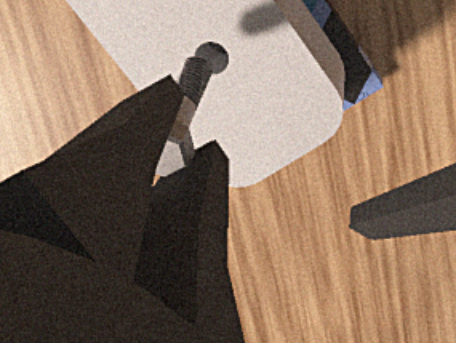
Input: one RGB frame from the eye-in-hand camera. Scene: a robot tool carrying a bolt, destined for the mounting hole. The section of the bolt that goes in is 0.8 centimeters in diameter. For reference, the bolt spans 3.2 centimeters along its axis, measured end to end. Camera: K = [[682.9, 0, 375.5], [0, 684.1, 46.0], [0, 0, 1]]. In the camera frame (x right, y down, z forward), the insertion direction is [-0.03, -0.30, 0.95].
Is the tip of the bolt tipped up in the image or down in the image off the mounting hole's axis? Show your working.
Tip at [197, 68]
10 mm back along its center line: [186, 92]
If it were straight, that would be at [188, 81]
The difference has a component of 11.3 px down in the image
At about 3.89 px/mm, that's 11.3 / 3.89 = 2.9 mm
Its back end leans asin(2.9 / 10) = 17° that way, so its tip points up in the image
=> Up
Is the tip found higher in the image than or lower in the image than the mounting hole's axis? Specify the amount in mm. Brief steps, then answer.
Tip at [197, 68], mounting hole at [211, 58]
Gap along the axis ≈ 13.4 mm
Pushed straight in, it lands at [208, 51]
Its miss has a component of 6.6 px up in the image
Scale that way ≈ 3.48 px/mm
Offset = 6.6 / 3.48 = 1.9 mm
=> Higher, 1.9 mm
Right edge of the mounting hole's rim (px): [229, 58]
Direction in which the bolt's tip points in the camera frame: [0.06, -0.56, 0.82]
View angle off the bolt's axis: 40°
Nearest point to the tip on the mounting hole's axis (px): [201, 75]
